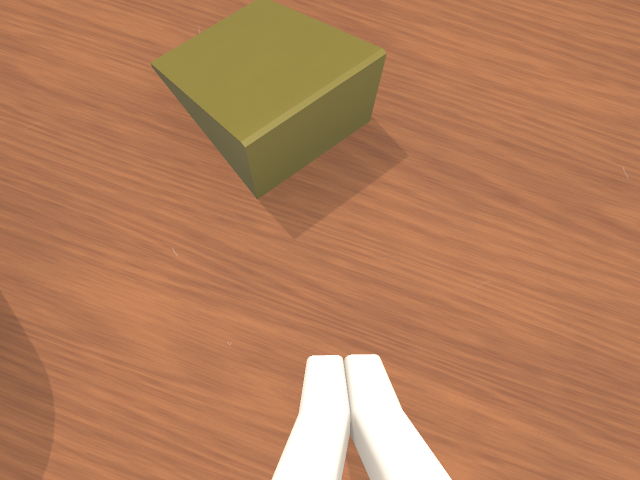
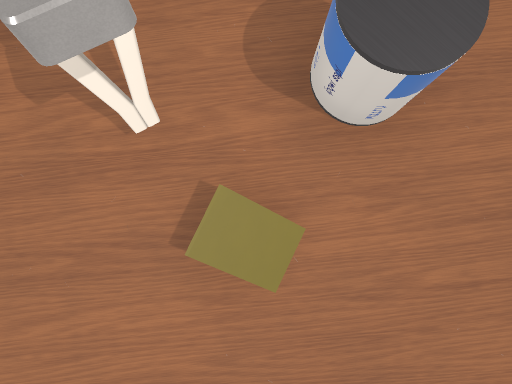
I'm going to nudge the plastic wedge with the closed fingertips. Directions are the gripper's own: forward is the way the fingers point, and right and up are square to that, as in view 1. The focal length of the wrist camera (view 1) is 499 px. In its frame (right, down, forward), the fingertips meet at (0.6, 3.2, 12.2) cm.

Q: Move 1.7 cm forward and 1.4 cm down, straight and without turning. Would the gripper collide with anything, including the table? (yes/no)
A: no

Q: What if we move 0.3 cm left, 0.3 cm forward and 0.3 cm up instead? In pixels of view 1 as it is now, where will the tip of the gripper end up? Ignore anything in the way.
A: (331, 353)

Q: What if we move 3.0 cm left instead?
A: (221, 372)

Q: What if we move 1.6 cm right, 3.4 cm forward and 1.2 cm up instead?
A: (387, 264)
